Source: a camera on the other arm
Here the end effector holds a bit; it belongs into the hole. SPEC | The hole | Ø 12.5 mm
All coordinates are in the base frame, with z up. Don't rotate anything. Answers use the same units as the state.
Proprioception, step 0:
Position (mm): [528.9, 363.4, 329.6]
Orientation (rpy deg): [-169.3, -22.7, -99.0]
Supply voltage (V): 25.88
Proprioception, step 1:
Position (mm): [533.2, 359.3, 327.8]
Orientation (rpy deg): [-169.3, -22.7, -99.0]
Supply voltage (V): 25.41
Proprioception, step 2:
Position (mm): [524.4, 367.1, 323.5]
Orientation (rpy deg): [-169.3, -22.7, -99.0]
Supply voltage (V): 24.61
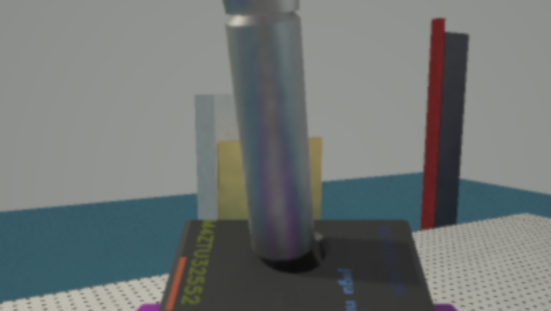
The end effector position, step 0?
[528.9, 363.4, 329.6]

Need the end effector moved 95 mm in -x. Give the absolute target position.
[429.4, 367.1, 323.5]
